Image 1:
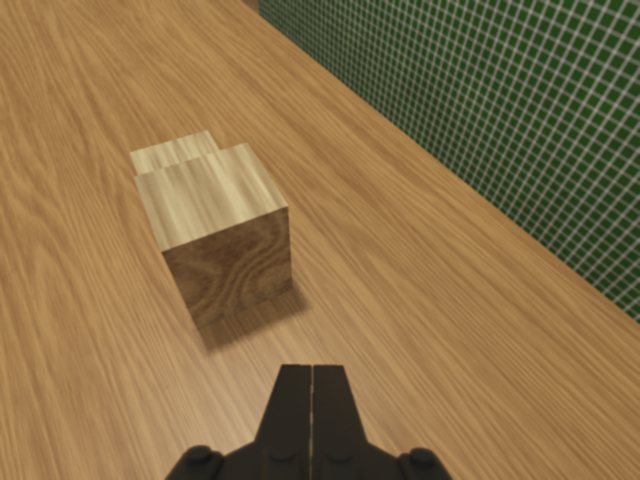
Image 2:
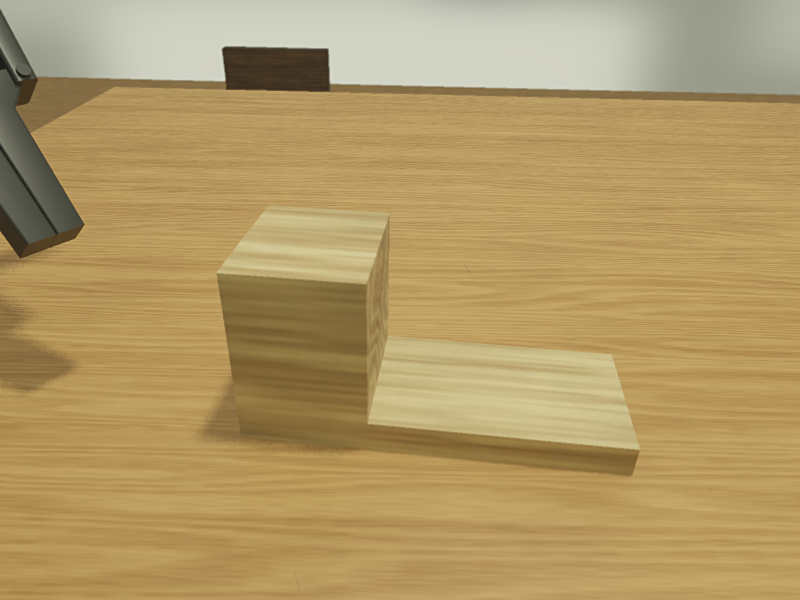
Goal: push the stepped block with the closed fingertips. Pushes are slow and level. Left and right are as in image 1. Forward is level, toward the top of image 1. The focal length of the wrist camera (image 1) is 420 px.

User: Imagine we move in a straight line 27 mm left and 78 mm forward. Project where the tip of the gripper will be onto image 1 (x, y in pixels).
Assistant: [250, 201]

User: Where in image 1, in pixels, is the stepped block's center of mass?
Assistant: [212, 223]

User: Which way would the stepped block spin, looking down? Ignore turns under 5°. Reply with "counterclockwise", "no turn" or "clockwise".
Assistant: counterclockwise
